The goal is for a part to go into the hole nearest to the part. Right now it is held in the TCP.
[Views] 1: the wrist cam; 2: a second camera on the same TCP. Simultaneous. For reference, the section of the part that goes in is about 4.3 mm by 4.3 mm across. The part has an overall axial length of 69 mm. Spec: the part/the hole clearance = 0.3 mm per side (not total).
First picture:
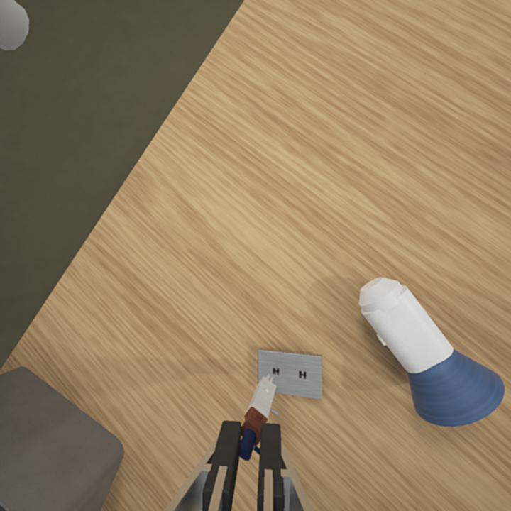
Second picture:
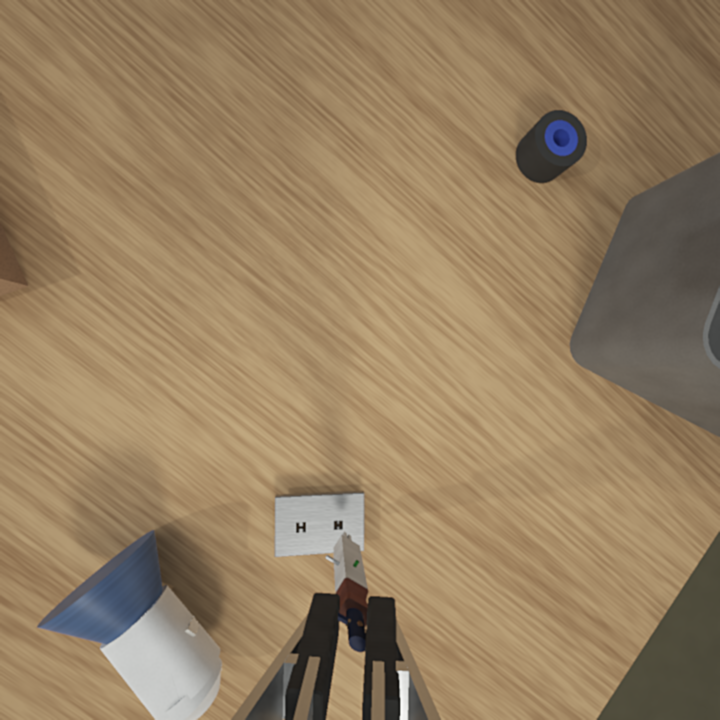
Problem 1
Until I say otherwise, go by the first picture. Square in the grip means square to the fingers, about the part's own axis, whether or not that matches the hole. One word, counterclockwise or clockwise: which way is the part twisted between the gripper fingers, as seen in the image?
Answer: clockwise
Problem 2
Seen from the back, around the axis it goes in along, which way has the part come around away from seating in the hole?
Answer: Clockwise
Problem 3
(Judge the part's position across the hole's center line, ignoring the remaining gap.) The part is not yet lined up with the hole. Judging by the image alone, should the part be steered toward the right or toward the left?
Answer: Toward the right
